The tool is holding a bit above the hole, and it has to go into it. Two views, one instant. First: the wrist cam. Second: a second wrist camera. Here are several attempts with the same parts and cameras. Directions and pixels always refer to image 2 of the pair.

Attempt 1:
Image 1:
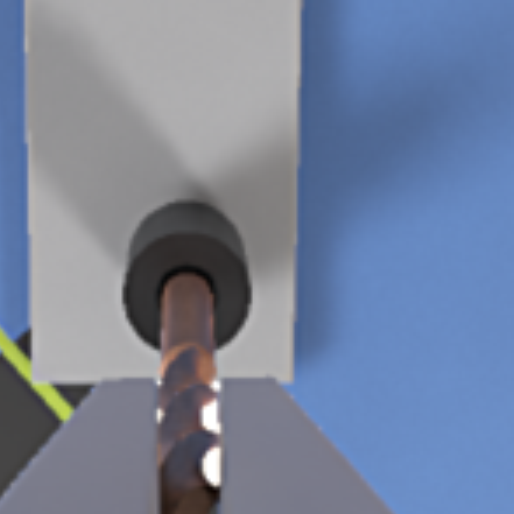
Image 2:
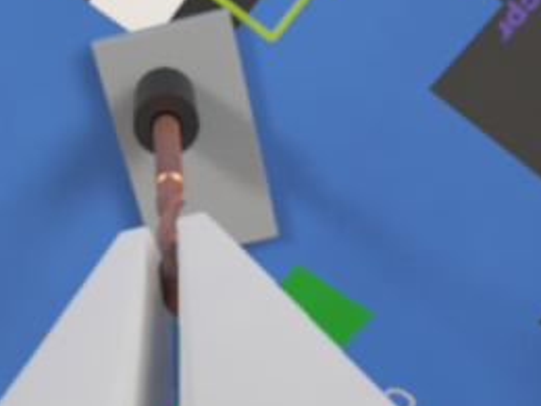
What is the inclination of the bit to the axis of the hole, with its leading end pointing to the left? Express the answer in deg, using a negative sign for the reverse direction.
0
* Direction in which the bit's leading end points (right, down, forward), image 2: [-0.05, -0.44, 0.90]
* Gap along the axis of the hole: 0 mm

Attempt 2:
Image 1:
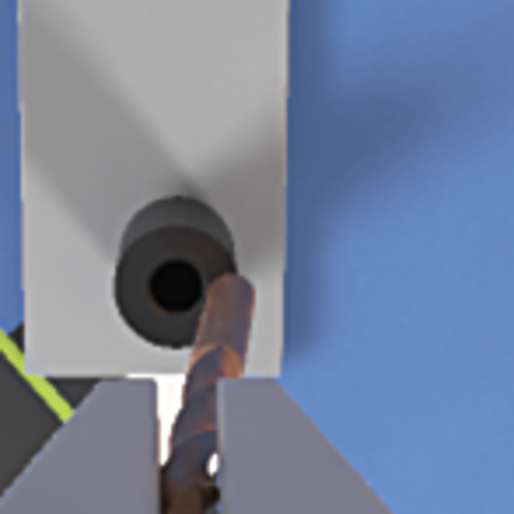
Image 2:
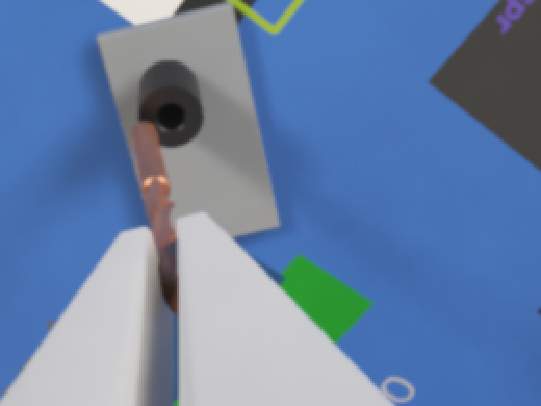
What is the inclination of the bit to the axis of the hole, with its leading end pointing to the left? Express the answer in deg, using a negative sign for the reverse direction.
+4
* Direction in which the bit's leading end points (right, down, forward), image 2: [-0.13, -0.42, 0.90]
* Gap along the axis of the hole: 4 mm

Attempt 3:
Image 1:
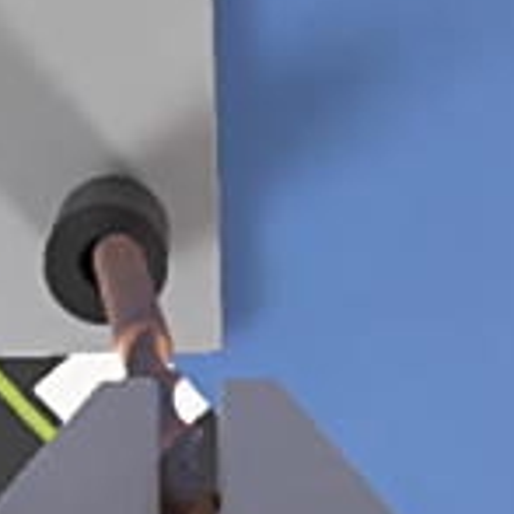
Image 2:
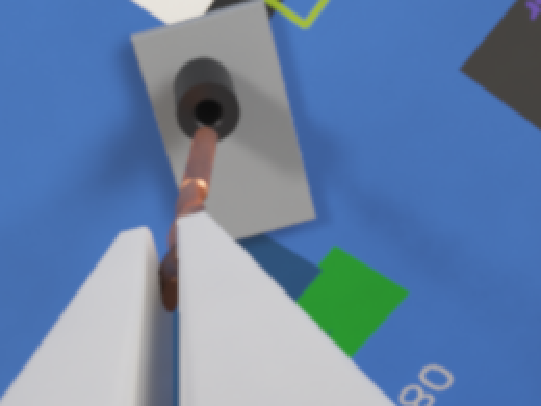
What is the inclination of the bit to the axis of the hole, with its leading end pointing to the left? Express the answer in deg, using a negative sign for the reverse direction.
-7
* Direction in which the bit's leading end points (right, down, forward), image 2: [0.08, -0.39, 0.92]
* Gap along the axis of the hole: 7 mm

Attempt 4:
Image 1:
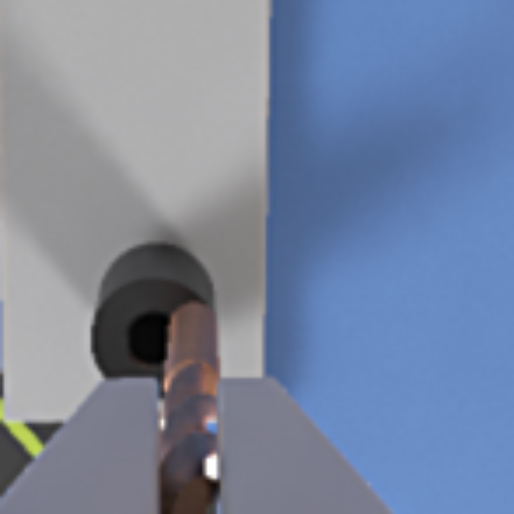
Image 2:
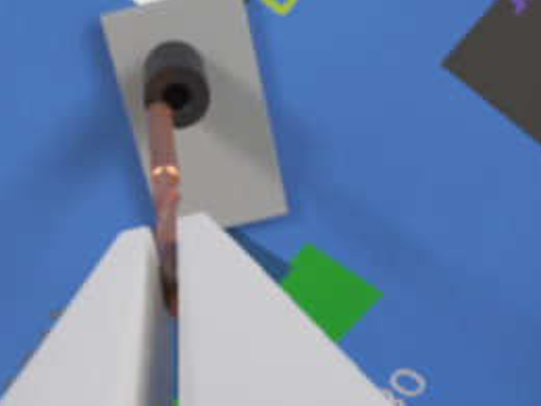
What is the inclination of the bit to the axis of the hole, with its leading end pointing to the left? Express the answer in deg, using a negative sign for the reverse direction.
+1
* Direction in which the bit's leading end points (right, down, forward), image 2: [-0.08, -0.48, 0.87]
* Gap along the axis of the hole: 1 mm

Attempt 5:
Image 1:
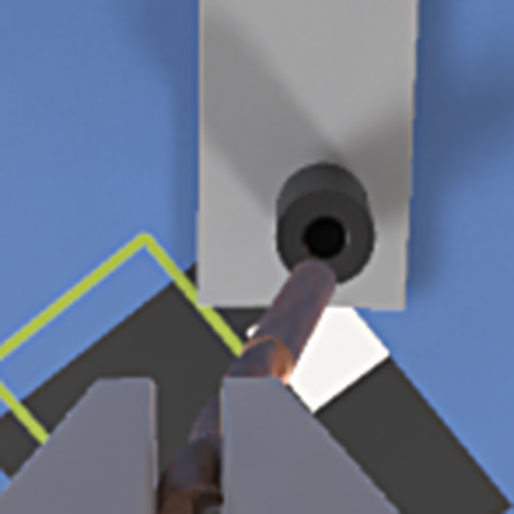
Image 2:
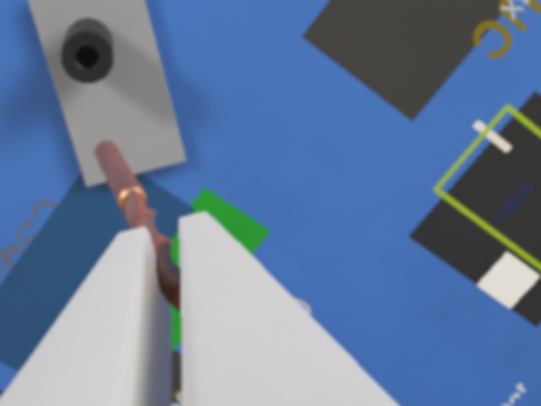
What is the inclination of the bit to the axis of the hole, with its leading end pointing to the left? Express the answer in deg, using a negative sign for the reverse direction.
+9
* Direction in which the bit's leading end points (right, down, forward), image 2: [-0.25, -0.35, 0.90]
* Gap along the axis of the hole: 55 mm

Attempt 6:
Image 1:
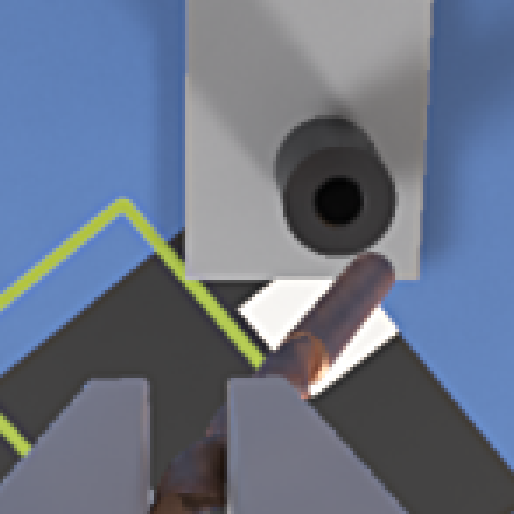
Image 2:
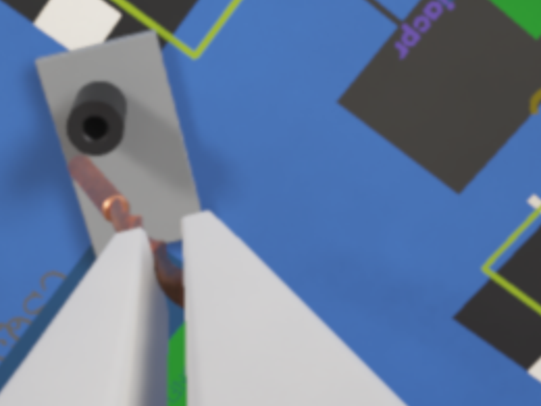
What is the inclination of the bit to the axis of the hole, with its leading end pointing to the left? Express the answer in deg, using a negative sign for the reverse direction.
+16
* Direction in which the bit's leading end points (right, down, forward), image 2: [-0.34, -0.30, 0.89]
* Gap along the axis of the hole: 29 mm
